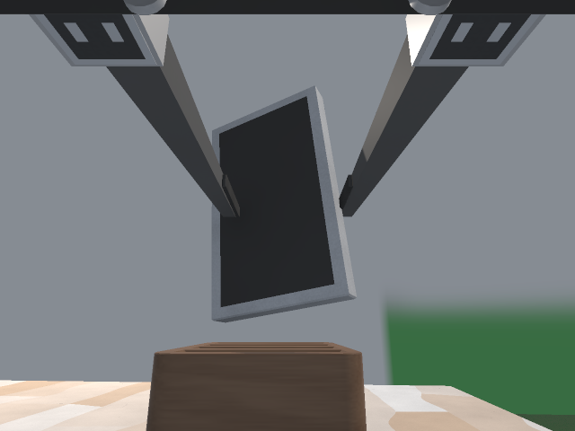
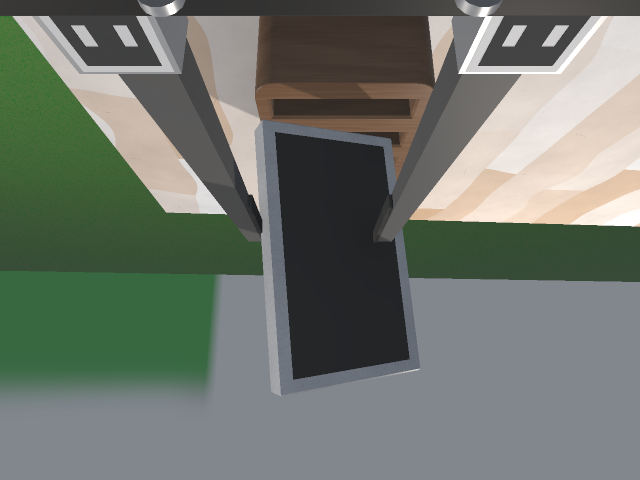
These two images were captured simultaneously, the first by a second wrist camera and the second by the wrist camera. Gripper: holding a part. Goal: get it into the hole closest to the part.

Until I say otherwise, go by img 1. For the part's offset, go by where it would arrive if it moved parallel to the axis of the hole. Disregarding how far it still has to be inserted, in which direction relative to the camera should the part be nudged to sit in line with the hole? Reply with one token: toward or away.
away
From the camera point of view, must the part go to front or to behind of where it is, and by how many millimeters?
To behind, 4.6 mm
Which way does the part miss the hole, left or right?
right
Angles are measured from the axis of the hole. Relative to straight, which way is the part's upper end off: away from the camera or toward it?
Its upper end is off away from the camera.
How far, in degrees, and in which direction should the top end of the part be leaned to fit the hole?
5° to the right
